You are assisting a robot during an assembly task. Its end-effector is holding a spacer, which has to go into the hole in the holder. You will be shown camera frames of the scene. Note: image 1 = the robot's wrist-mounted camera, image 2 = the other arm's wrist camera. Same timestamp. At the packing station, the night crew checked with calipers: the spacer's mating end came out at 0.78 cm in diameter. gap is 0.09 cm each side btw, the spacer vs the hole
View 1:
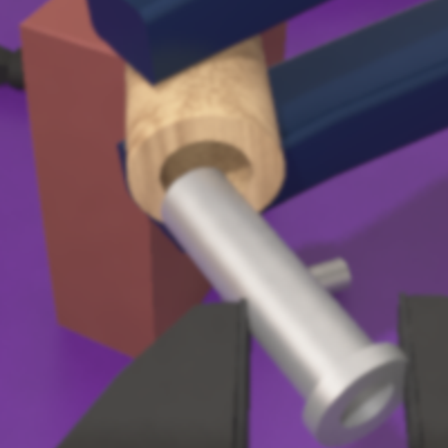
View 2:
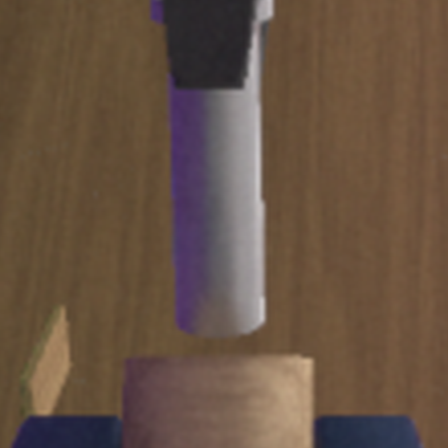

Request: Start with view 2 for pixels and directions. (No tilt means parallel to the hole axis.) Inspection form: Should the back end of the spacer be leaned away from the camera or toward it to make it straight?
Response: The back end should be leaned 26° away from the camera.

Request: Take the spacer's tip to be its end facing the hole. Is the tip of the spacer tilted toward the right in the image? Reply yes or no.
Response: yes

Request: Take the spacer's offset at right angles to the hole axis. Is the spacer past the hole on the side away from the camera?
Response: Yes

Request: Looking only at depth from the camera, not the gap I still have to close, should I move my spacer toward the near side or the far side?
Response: Toward the near side.
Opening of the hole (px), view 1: x=206, y=175
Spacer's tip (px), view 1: x=194, y=199
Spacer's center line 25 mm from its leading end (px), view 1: x=338, y=370
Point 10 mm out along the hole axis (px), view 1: x=213, y=247
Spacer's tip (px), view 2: x=219, y=319
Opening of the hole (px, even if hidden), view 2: x=217, y=359
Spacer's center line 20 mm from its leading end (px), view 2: x=214, y=97
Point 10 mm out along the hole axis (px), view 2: x=218, y=241
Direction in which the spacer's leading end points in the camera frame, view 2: [0.02, 0.99, 0.15]
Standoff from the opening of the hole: 3.4 mm
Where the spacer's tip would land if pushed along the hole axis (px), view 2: x=219, y=359
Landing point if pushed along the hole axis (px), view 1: x=192, y=176

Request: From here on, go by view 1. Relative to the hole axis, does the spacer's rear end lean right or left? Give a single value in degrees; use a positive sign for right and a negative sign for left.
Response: 26
